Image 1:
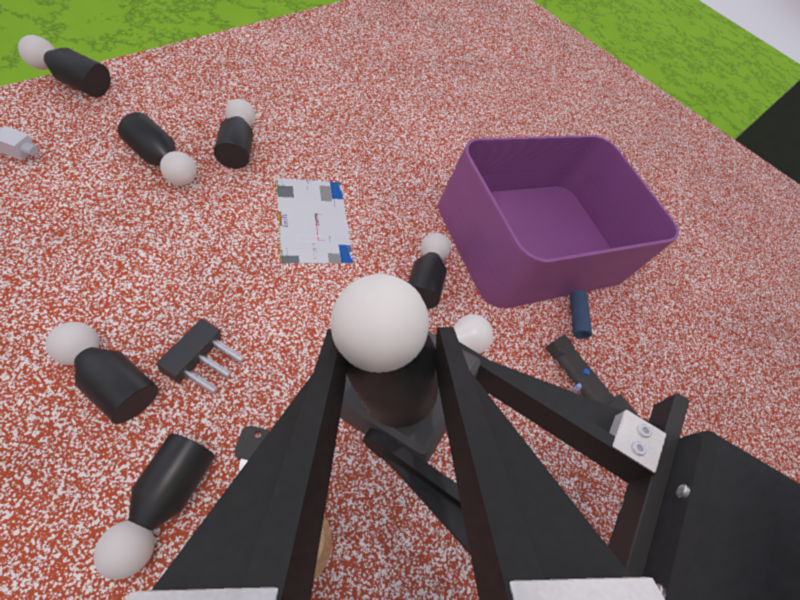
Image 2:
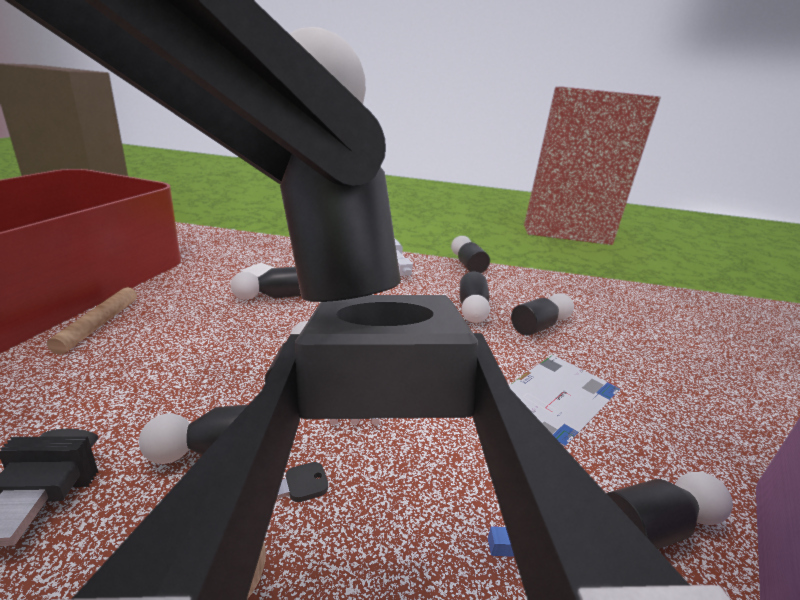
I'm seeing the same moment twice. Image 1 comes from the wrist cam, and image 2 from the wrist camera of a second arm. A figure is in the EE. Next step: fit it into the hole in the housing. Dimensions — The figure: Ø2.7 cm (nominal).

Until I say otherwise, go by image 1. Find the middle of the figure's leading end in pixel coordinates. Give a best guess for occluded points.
(399, 389)
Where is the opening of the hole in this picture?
(403, 373)
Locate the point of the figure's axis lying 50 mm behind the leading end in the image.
(381, 326)
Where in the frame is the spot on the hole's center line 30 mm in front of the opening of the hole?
(405, 331)
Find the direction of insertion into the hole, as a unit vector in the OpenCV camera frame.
[-0.01, 0.59, 0.81]
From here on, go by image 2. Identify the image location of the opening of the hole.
(385, 312)
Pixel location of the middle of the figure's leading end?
(351, 290)
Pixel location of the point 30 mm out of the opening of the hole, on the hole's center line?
(384, 204)
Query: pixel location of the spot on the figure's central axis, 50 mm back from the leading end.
(318, 94)
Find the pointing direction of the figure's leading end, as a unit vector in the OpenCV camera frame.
[0.14, 0.97, 0.20]
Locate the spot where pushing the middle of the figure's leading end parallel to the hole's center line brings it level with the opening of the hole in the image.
(352, 316)
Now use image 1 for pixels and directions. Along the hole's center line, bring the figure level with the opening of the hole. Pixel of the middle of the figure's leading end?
(399, 397)
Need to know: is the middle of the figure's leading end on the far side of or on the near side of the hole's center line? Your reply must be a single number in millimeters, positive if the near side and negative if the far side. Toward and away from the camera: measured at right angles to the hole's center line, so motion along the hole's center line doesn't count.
10
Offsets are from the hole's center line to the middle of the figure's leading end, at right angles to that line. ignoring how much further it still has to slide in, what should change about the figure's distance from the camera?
make it farther
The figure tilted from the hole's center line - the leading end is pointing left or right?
Right
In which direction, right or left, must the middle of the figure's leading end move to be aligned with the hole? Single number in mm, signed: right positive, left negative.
1
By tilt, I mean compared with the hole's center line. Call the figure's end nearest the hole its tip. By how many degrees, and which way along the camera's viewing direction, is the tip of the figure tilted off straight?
7° away from the camera
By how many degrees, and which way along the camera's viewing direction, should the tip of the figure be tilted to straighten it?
7° toward the camera
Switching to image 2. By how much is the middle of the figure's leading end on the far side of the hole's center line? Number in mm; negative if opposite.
-3
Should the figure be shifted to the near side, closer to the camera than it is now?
No
